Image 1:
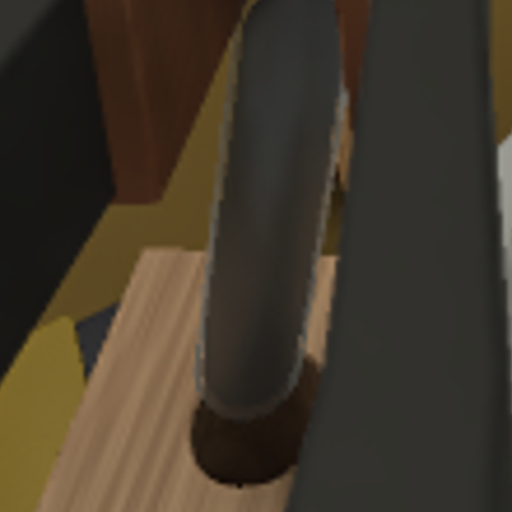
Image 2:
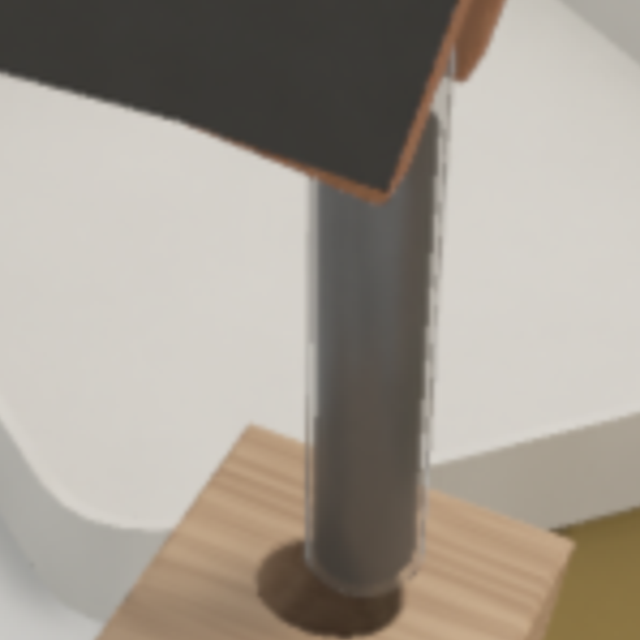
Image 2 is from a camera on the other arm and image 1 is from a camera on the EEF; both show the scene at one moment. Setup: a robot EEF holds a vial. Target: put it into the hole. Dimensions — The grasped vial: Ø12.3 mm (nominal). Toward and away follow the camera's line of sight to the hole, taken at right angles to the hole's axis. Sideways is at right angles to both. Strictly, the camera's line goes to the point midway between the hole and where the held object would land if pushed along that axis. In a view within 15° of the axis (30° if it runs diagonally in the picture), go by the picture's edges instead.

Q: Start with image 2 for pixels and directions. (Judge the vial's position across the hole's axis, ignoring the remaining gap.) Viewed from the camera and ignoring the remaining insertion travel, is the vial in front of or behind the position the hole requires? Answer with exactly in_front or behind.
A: behind

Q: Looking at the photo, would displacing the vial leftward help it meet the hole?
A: Yes

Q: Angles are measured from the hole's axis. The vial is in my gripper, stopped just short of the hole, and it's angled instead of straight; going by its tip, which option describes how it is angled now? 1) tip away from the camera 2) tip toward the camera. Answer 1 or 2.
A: 1

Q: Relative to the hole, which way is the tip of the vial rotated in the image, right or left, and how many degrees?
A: Right, 7.5 degrees

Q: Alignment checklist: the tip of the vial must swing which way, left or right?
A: left

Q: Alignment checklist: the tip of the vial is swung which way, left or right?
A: right
